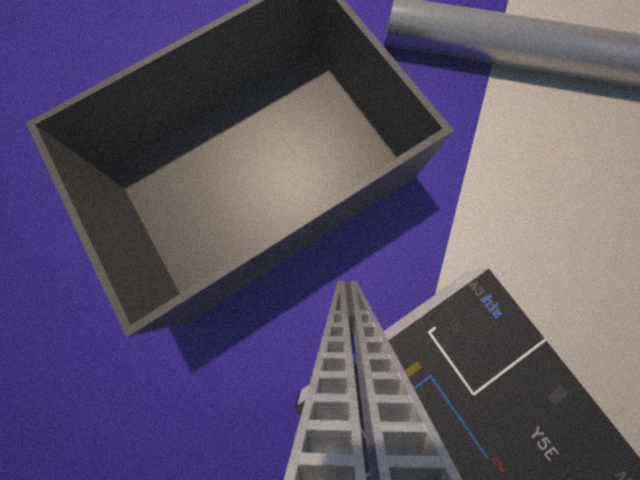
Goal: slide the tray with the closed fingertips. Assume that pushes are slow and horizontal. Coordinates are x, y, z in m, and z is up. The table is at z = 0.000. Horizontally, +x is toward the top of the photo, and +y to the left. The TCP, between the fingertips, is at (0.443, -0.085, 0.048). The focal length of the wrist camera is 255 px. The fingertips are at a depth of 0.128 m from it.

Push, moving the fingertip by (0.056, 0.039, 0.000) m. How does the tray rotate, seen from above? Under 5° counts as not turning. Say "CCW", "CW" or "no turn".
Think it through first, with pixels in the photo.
The push goes from (346, 289) to (273, 185).
In the photo, it goes mostly up.
The center of mass is at (253, 160). Projected to the push's height, it's at (239, 135).
The push's line passes through the center of mass.
Pushing up, through the center of mass, slides it with almost no turn.
Answer: no turn
